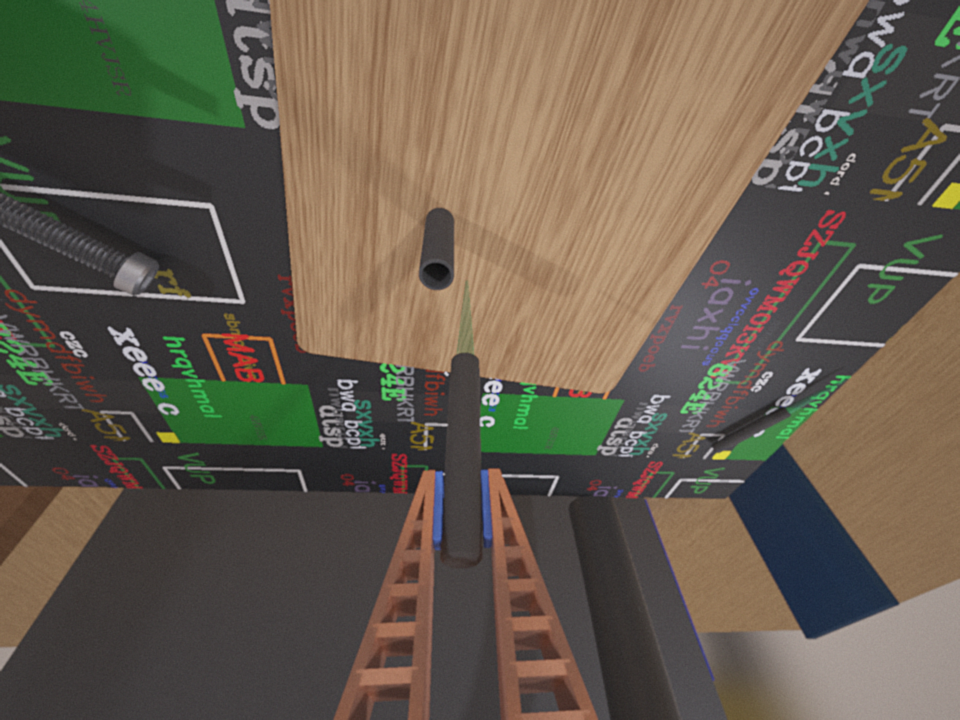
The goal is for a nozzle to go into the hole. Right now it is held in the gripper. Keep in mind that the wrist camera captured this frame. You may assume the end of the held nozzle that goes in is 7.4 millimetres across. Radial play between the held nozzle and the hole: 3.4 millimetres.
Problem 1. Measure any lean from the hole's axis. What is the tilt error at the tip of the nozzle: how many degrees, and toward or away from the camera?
4° toward the camera

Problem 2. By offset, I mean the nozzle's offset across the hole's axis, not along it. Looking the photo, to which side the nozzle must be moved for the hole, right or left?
Left

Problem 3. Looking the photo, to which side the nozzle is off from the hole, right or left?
Right

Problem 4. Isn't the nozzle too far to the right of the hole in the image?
Yes

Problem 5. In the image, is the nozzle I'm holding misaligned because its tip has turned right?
Yes

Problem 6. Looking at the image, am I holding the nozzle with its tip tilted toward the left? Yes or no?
No
